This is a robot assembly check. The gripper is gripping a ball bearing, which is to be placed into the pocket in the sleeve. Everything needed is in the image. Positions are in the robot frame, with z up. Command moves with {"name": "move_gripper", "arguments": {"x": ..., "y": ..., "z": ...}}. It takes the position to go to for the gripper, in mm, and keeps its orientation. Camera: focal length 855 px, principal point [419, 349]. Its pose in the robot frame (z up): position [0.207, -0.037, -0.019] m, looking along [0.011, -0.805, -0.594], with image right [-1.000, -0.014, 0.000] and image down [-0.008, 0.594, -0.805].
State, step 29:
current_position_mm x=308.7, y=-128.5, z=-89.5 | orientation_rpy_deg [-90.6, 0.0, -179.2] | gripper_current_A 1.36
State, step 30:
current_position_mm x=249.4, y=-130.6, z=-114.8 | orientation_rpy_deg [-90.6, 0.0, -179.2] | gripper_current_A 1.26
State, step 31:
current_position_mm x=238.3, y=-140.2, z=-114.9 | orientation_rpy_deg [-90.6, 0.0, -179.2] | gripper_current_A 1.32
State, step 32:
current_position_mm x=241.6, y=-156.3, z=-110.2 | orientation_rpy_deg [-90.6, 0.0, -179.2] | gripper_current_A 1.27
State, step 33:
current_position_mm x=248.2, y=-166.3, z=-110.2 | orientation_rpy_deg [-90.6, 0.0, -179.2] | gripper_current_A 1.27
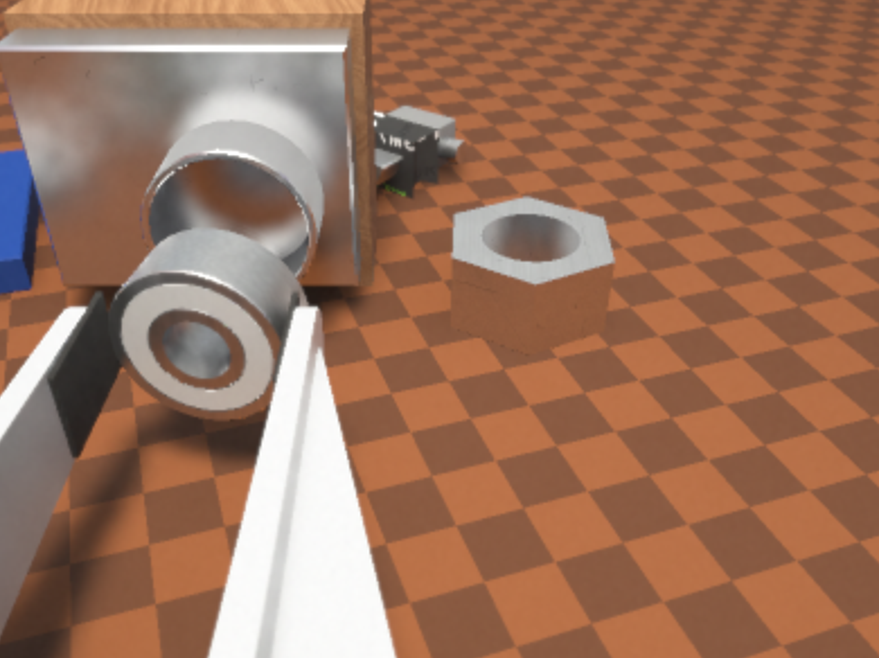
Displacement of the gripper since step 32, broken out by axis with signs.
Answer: x=6.6, y=-10.0, z=0.0

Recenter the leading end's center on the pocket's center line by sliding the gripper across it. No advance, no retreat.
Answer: {"name": "move_gripper", "arguments": {"x": 251.7, "y": -166.3, "z": -108.3}}

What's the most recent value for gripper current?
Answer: 1.27 A
